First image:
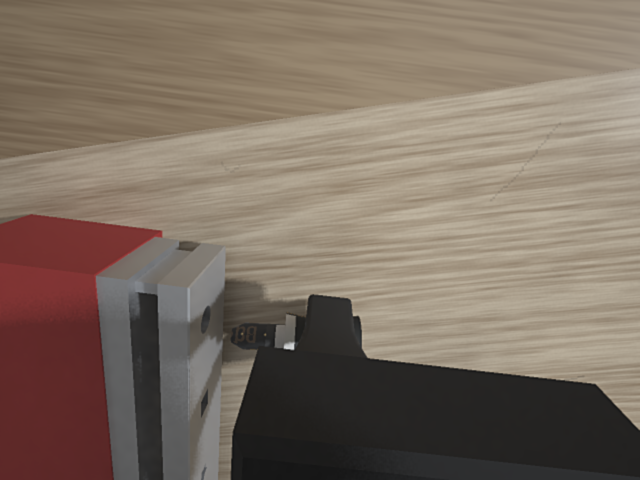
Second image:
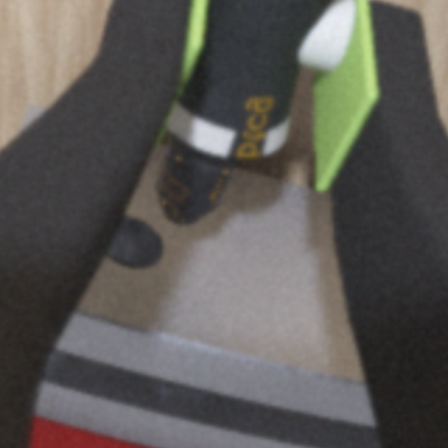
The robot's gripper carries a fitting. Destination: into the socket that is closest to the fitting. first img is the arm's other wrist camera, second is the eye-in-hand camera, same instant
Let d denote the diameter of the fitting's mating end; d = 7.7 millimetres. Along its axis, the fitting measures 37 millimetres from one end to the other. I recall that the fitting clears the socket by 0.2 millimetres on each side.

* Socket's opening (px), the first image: (205, 319)
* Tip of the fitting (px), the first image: (232, 335)
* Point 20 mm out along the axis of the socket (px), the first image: (273, 328)
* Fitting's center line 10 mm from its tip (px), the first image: (266, 337)
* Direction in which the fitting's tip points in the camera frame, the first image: [-1.00, -0.06, -0.06]
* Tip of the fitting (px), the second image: (179, 213)
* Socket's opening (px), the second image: (130, 242)
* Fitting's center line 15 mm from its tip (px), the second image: (218, 114)
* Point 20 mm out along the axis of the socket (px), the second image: (181, 128)
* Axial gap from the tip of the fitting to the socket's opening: 8.1 mm
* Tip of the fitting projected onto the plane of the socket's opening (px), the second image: (159, 256)
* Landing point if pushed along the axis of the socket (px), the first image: (204, 331)

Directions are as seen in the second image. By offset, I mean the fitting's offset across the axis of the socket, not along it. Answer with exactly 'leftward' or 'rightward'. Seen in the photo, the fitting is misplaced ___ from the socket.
rightward

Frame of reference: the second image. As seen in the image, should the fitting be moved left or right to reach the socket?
Left

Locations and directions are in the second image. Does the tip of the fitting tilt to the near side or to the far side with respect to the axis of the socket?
Near side

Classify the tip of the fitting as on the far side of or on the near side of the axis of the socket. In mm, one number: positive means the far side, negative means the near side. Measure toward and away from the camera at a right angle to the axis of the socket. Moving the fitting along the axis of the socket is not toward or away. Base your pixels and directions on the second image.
-0.2

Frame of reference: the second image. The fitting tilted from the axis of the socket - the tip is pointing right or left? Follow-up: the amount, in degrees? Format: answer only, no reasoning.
3 degrees right

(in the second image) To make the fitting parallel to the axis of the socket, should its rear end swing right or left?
Right

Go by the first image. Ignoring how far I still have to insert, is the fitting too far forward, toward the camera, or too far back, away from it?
It's too far back.

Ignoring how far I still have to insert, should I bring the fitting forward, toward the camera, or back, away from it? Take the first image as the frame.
I should bring it forward.
